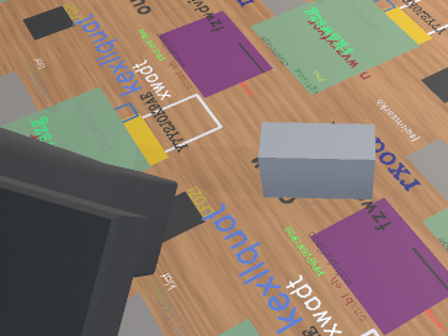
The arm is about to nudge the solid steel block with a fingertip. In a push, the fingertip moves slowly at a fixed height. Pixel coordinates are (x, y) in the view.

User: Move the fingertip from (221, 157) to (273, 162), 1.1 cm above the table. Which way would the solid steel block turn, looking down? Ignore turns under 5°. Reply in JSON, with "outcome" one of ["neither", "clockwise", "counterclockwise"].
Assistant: {"outcome": "neither"}
